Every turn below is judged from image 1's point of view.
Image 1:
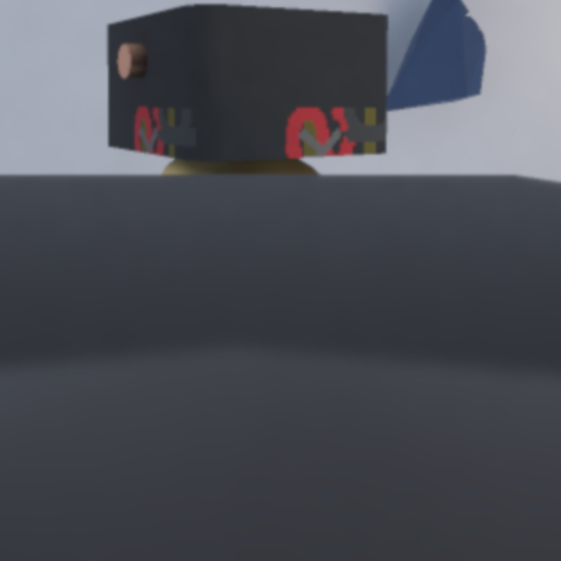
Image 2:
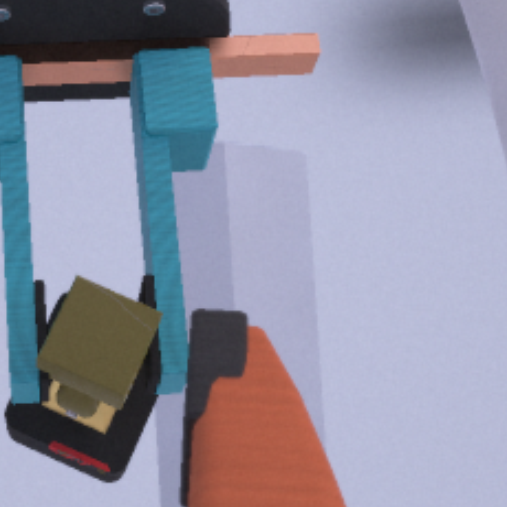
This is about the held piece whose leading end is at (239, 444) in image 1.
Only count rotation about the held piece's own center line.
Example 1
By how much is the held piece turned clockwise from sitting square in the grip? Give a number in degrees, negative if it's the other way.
-28
